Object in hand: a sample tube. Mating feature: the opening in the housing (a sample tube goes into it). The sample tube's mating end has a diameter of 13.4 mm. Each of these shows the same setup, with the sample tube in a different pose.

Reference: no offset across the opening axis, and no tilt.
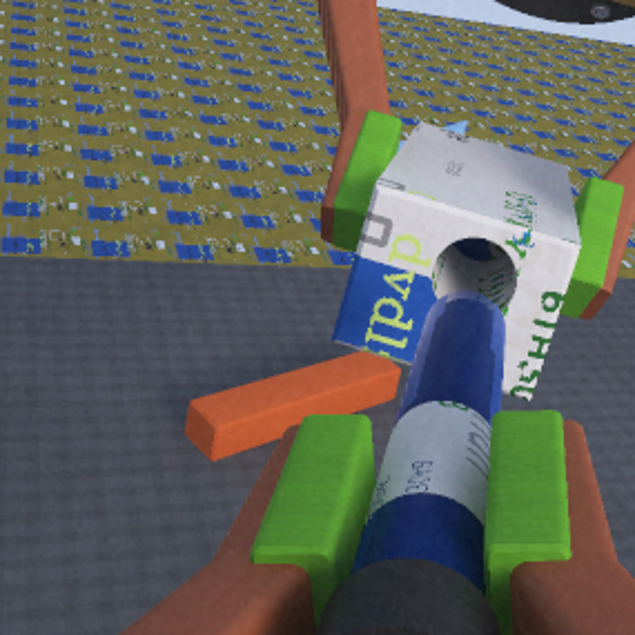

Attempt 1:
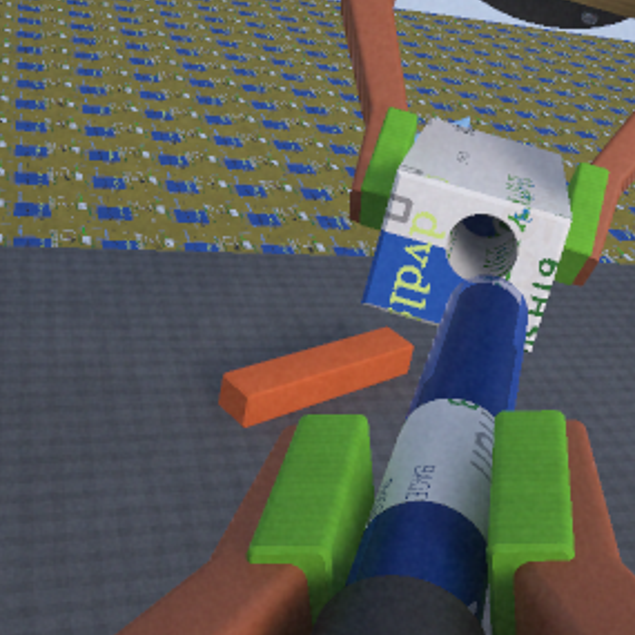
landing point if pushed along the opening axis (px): [499, 218]

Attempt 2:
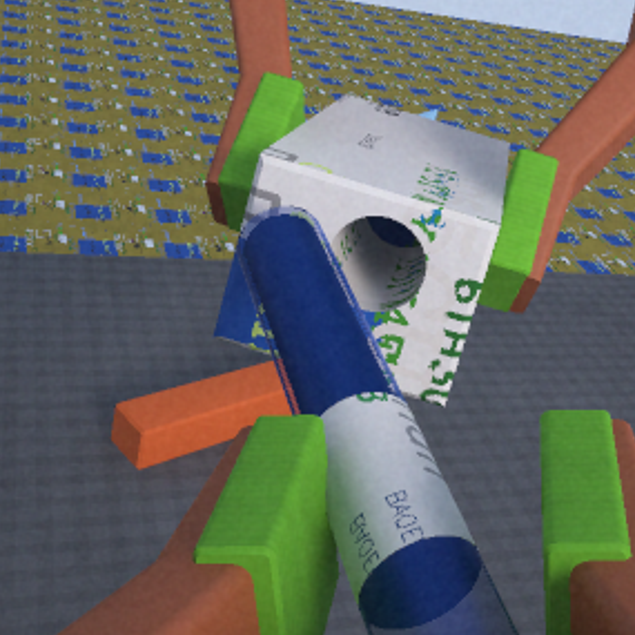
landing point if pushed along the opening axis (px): [291, 226]

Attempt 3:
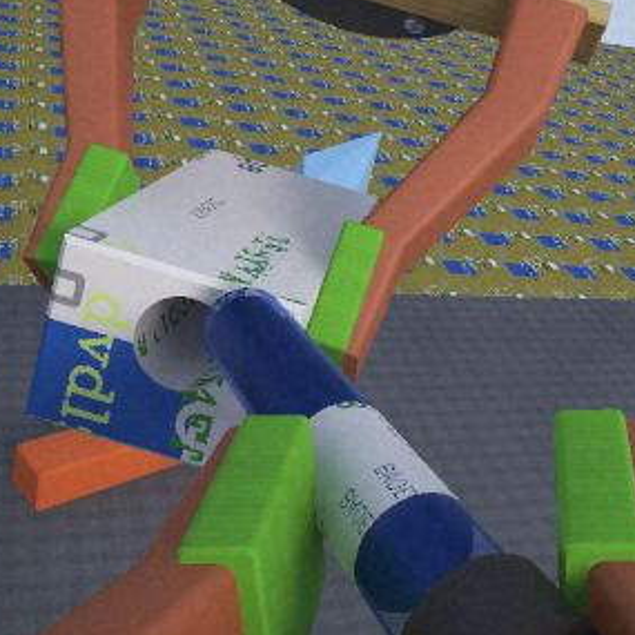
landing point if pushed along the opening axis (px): [248, 319]

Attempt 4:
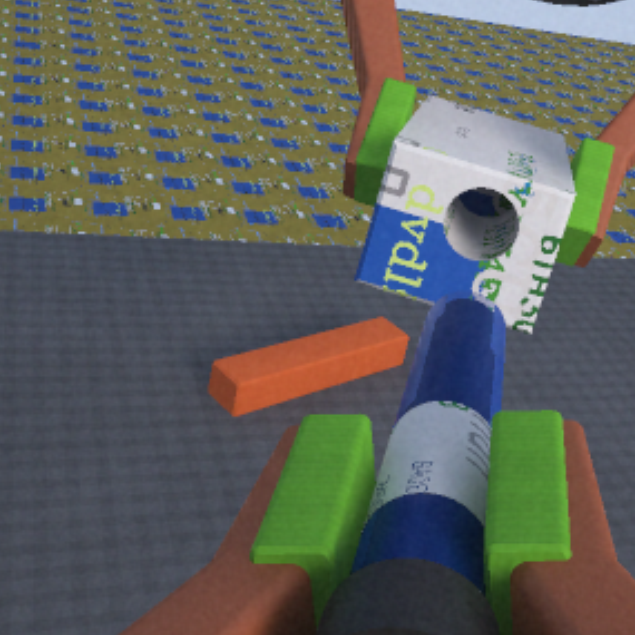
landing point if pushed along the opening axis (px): [480, 241]

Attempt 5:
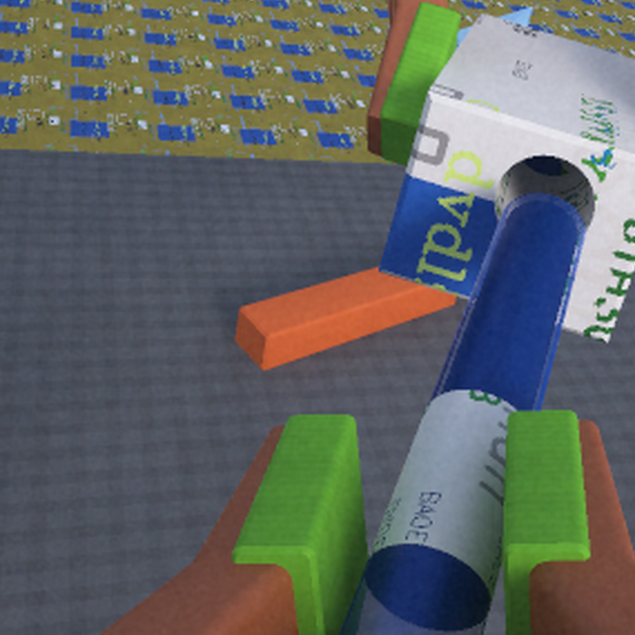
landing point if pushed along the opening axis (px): [545, 210]

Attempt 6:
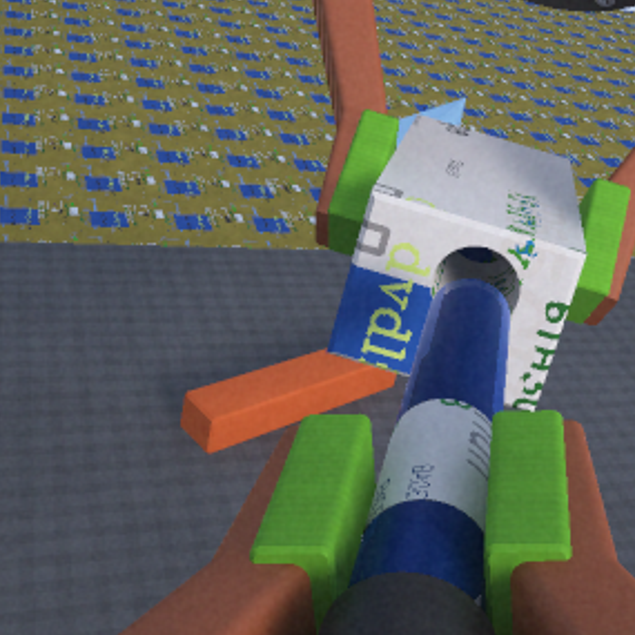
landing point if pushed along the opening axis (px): [475, 276]

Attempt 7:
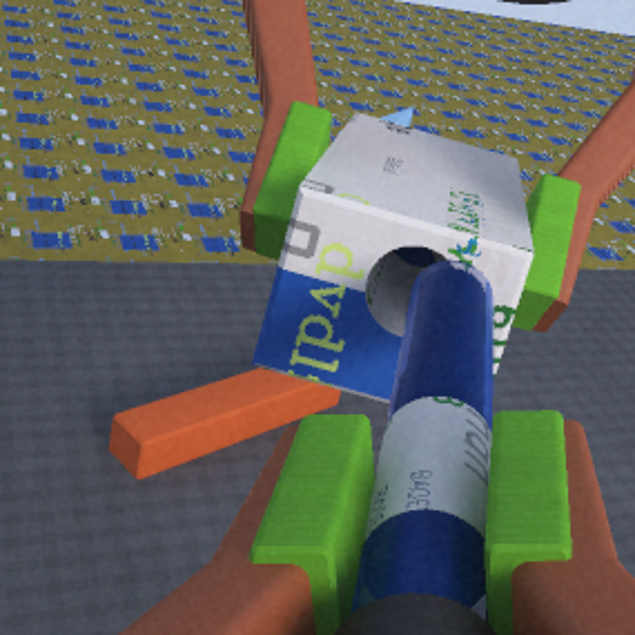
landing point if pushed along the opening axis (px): [452, 286]
